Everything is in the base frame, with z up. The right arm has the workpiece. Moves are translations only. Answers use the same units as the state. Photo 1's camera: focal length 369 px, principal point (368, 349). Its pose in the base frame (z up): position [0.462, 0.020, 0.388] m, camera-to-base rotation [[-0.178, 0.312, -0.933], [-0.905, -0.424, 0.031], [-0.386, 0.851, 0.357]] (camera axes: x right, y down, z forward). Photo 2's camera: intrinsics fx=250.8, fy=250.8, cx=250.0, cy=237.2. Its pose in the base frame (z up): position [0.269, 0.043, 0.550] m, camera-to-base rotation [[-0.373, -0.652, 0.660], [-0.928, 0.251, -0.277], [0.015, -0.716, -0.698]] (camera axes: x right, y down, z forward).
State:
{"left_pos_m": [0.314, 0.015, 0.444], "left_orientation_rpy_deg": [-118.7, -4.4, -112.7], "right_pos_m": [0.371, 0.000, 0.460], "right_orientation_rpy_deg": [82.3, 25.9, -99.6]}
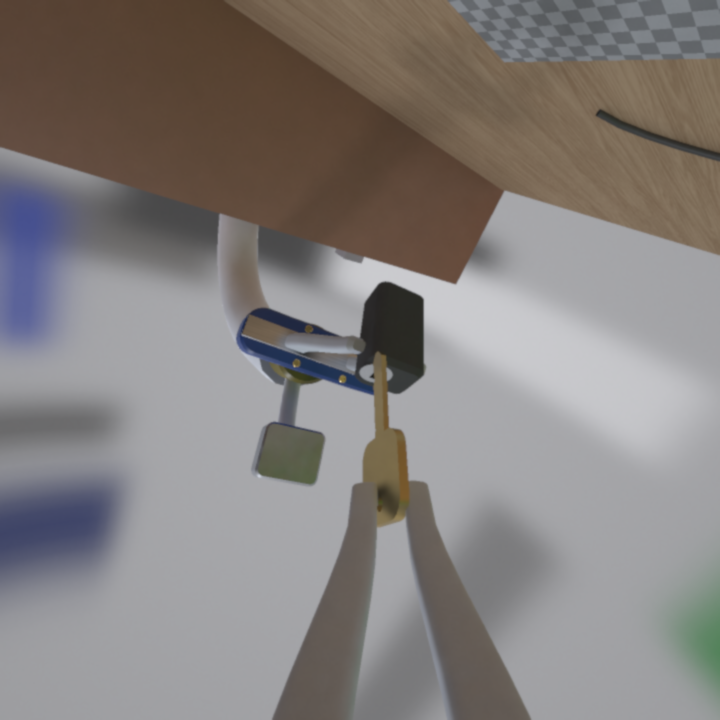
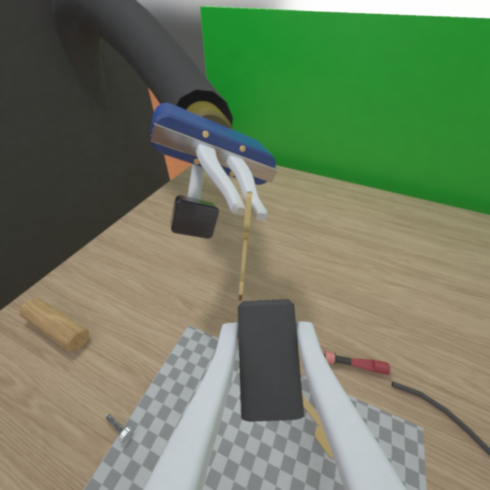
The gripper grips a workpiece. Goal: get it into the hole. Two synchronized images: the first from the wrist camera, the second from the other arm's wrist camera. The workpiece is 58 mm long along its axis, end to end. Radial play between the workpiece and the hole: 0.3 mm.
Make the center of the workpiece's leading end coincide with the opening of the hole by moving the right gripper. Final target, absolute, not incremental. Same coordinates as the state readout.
[0.362, -0.002, 0.472]
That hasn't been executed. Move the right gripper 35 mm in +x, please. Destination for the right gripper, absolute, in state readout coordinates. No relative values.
[0.406, 0.000, 0.460]
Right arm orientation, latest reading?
[82.3, 25.9, -99.6]
